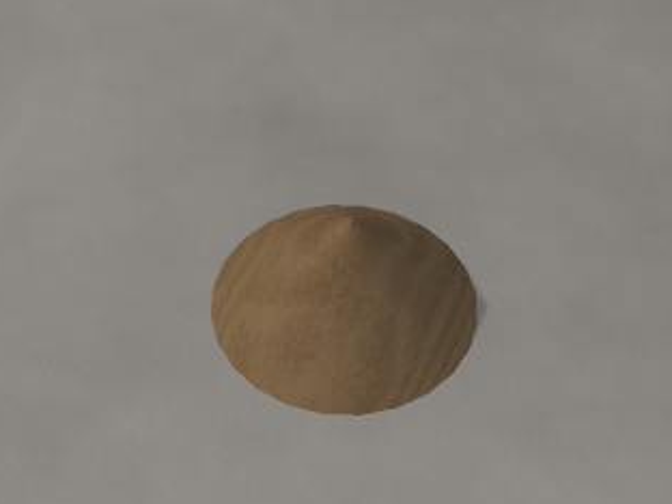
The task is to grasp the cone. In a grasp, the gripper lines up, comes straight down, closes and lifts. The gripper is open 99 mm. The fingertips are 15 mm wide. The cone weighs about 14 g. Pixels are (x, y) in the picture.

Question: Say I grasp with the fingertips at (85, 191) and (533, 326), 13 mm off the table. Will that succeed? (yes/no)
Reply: no
